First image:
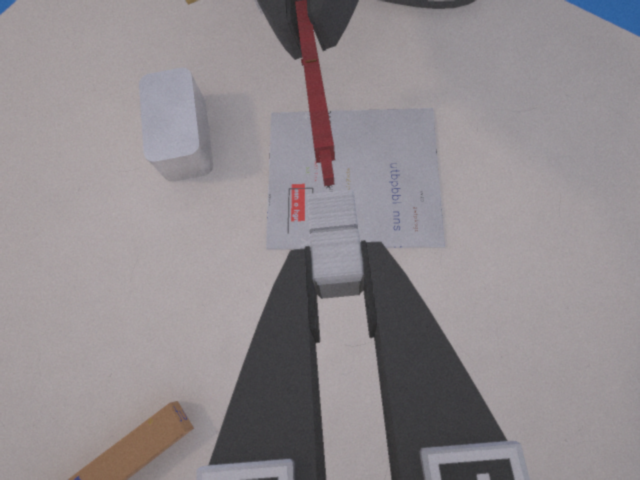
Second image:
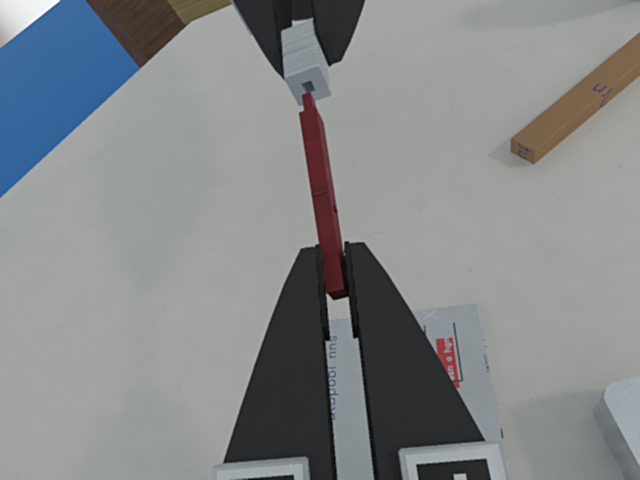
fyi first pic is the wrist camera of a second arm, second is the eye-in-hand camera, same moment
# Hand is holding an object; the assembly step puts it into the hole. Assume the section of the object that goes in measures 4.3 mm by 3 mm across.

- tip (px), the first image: (329, 181)
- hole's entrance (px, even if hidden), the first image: (331, 204)
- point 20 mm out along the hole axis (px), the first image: (325, 145)
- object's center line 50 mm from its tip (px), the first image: (308, 47)
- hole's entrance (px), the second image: (308, 87)
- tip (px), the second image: (308, 97)
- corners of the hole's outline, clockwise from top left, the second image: (301, 83), (310, 80), (315, 90), (306, 93)
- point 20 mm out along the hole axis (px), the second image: (313, 134)
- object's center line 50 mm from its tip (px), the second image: (328, 230)
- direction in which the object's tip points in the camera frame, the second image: [-0.12, -0.85, 0.51]
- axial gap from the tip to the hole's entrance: 6.3 mm
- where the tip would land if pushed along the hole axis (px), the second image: (306, 83)
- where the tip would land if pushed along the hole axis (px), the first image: (331, 201)
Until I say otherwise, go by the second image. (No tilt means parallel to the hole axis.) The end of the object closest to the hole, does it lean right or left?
It leans left.
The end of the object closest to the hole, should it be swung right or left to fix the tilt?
It should be swung right.
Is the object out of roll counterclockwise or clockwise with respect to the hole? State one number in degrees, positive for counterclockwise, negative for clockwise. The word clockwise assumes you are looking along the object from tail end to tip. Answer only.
0
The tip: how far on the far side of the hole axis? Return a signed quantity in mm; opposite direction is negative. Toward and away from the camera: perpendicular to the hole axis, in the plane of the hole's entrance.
-1.5
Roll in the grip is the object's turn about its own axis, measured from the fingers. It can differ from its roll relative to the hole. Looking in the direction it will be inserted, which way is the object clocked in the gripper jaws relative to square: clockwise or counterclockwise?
Counterclockwise
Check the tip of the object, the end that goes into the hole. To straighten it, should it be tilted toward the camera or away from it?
Toward the camera
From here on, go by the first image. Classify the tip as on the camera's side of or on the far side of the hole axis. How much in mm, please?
camera's side, 1.6 mm
